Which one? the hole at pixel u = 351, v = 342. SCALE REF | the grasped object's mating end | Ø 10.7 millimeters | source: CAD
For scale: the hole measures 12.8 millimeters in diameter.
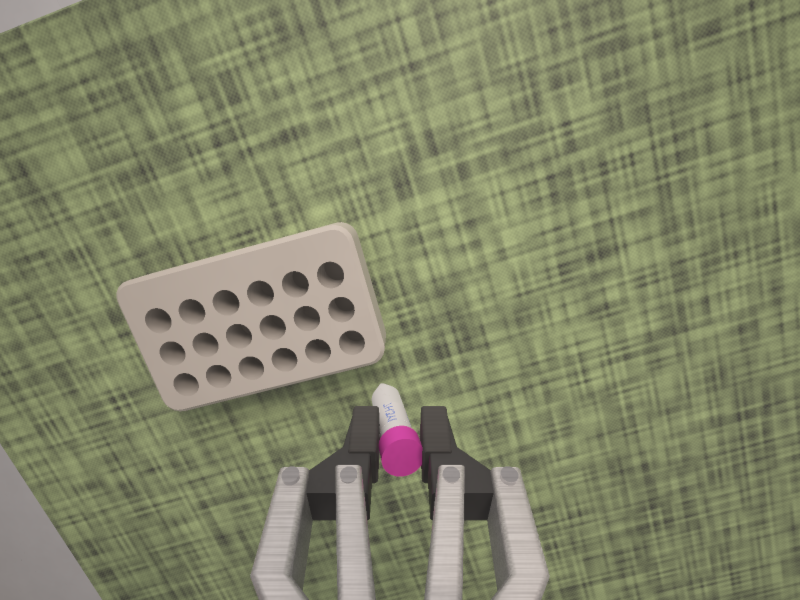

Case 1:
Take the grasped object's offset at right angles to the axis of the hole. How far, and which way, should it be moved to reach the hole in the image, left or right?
17.0 mm left
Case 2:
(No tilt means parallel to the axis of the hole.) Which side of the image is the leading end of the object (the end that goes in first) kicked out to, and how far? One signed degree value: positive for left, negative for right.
10°
